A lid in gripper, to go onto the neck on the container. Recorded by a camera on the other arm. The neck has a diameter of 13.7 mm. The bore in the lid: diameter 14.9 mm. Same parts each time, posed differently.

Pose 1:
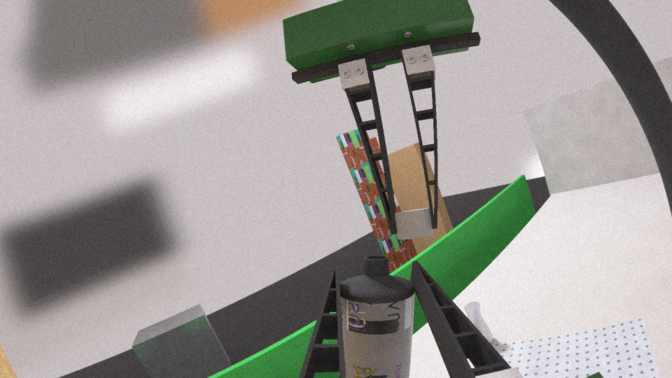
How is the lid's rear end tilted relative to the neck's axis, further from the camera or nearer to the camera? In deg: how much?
Further, 1°

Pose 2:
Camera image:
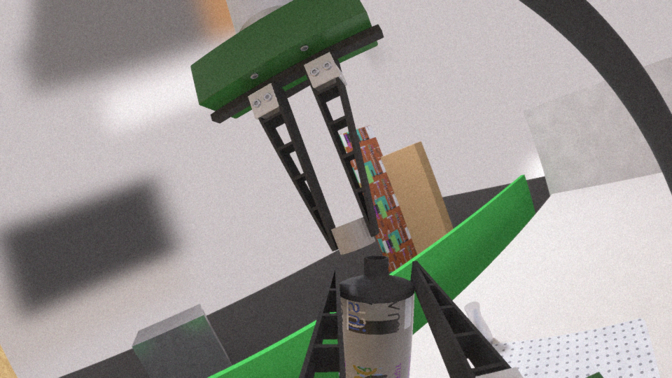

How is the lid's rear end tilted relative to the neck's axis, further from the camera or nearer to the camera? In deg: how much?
Further, 3°

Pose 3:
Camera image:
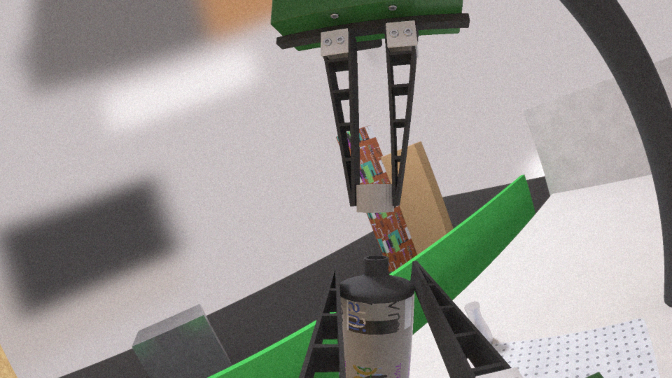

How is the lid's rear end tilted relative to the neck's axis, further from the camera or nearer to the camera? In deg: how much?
0°

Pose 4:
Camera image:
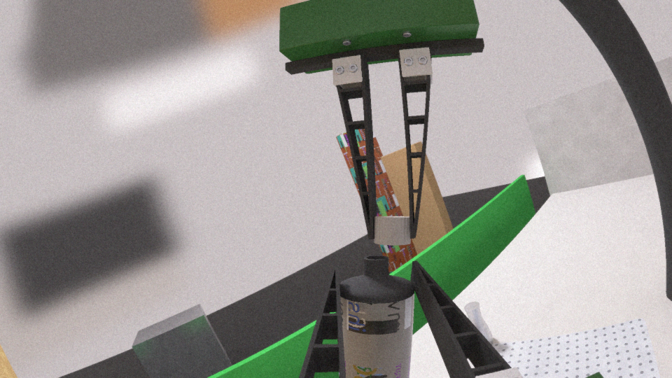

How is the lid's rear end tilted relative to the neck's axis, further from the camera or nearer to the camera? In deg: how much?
Further, 1°

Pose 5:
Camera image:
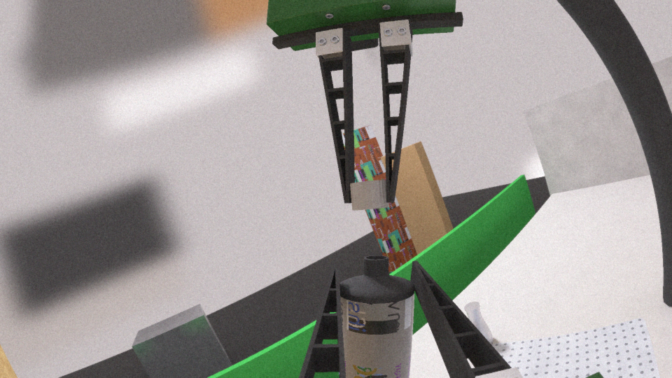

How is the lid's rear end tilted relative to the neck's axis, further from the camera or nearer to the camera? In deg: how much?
Further, 1°

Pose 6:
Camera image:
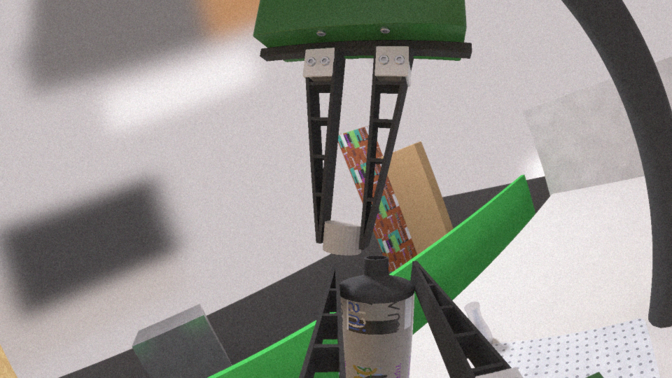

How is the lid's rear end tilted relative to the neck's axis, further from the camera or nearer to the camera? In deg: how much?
Nearer, 3°

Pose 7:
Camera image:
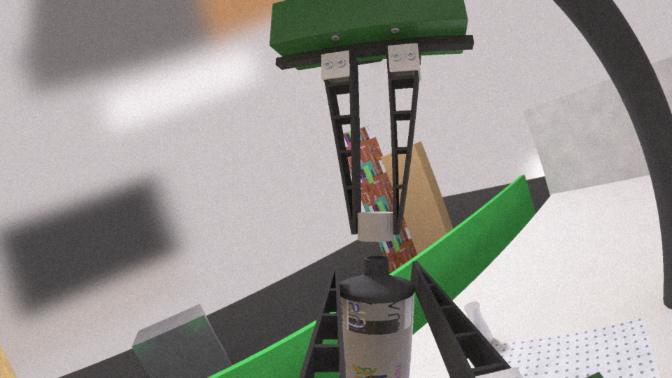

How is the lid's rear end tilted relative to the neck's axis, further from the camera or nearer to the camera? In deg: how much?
0°

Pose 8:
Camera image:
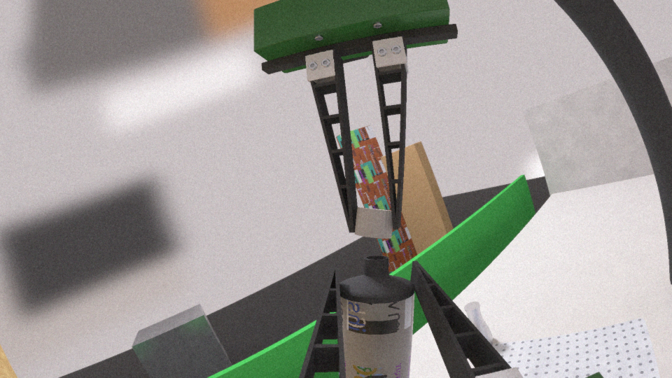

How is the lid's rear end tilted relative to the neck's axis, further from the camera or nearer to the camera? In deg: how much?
Further, 1°
